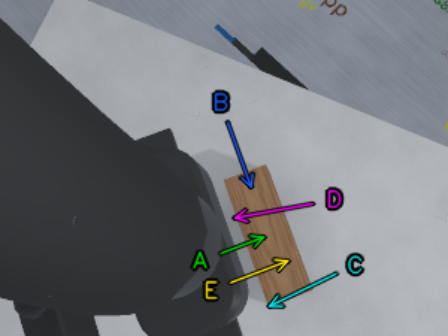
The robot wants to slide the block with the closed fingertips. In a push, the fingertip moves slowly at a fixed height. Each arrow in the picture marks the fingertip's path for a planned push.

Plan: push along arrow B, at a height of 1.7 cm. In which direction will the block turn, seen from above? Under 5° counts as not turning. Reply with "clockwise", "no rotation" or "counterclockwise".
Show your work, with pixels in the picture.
The push goes from [227, 122] to [251, 186].
In the picture, it goes mostly down.
The center of mass is at [268, 235].
The push's line passes through the center of mass.
Pushing down, through the center of mass, slides it with almost no turn.
Answer: no rotation
